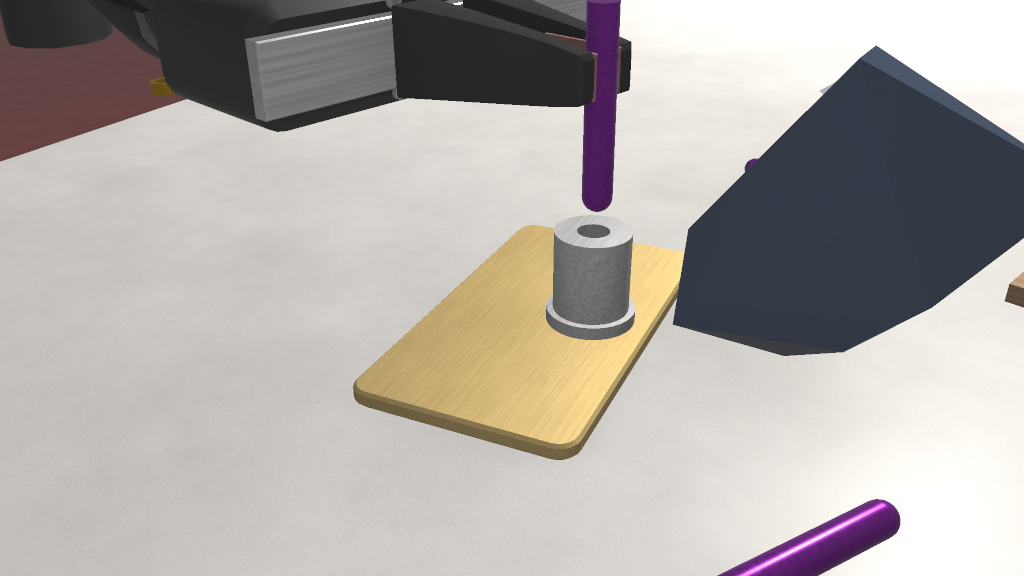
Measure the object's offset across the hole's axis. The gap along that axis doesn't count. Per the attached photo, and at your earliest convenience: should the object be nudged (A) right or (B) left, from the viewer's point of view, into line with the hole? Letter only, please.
B
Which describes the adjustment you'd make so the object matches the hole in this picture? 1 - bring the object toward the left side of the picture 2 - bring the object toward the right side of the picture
1
